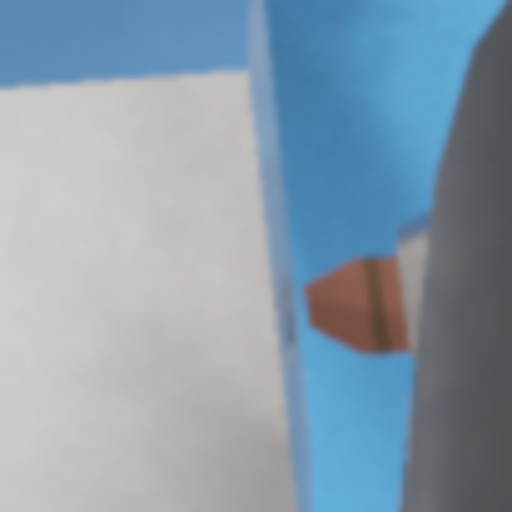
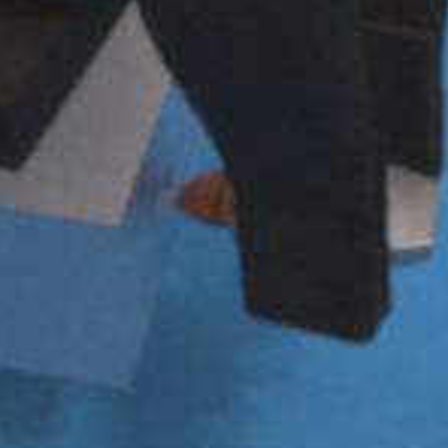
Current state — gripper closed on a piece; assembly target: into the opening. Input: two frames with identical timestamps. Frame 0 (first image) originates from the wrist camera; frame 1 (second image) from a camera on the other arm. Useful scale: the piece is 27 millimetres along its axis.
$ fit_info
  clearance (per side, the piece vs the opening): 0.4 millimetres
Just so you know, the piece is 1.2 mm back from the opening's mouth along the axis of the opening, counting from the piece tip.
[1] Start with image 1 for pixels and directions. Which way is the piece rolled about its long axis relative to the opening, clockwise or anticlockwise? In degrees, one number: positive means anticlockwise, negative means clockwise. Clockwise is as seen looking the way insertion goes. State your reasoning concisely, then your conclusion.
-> Across its leading end, its midline runs from [303, 283] to [309, 322]
Matched to the opening, that would run from [303, 283] to [309, 322]
So it's rolled about 0°
Final answer: 0
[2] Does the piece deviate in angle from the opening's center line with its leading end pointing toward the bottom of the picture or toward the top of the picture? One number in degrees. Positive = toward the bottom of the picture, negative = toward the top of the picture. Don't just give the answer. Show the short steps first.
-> Leading end at [306, 302]
10 mm back along its center line: [458, 289]
If it were straight, that would be at [458, 290]
The difference has a component of 0.7 px toward the top of the picture
At about 15.26 px/mm, that's 0.7 / 15.26 = 0.0 mm
Its tail end leans asin(0.0 / 10) = 0° that way
Final answer: 0
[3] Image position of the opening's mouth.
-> [289, 326]
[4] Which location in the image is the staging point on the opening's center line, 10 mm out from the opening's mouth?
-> [442, 313]
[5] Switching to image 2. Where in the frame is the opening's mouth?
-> [164, 195]
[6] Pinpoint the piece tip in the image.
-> [177, 198]
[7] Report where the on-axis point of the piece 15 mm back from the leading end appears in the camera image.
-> [317, 210]
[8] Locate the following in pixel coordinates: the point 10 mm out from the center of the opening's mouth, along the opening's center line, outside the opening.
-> [256, 210]
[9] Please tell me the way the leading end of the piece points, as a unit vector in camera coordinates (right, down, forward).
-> [-0.97, -0.03, 0.25]
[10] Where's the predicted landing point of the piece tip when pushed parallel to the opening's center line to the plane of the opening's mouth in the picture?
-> [166, 197]
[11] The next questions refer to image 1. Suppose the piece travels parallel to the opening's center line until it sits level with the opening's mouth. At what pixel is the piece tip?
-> [288, 304]
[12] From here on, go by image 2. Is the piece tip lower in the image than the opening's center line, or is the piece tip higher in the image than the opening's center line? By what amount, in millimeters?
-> Lower, 0.1 mm
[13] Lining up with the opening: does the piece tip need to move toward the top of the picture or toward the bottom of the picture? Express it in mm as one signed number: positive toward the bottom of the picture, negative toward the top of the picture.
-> -0.1
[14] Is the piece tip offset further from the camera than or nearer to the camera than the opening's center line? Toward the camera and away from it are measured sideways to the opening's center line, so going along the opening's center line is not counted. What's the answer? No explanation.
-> Further
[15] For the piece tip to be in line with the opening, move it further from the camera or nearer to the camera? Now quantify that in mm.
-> Nearer, 1.5 mm
